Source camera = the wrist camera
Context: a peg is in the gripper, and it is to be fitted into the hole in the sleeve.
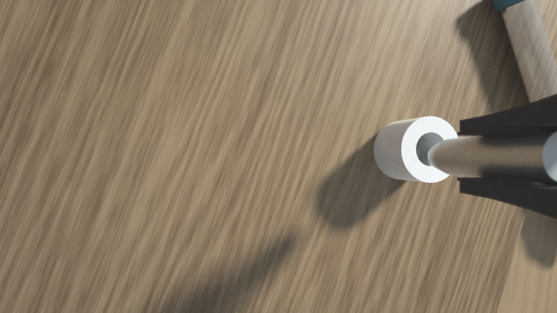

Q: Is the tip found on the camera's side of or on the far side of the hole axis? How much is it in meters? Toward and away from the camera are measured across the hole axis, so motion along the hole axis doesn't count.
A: 0.0045 m to the camera's side
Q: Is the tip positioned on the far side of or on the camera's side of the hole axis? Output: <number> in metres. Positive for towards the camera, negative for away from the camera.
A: +0.0045
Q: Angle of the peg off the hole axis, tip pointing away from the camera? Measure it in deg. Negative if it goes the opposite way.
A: 0
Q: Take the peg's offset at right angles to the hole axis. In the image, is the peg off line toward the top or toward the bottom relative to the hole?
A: Toward the bottom
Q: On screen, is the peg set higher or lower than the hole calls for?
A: lower
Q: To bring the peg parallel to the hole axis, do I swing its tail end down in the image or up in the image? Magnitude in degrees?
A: 0 degrees
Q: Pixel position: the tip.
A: (437, 156)
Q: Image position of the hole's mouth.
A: (431, 149)
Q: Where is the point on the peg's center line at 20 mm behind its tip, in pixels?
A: (488, 156)
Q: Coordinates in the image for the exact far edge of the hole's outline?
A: (446, 149)
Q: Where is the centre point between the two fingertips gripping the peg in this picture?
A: (482, 156)
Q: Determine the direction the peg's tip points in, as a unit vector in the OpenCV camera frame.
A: [-0.23, 0.00, 0.97]
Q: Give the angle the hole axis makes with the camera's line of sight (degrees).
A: 34
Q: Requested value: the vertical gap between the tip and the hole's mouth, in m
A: 0.0098
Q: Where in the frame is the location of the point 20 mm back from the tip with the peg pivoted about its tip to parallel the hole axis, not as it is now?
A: (488, 156)
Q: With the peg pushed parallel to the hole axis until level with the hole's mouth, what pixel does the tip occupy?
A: (418, 156)
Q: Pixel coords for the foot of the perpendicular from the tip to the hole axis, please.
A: (451, 148)
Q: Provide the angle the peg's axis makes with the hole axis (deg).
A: 0
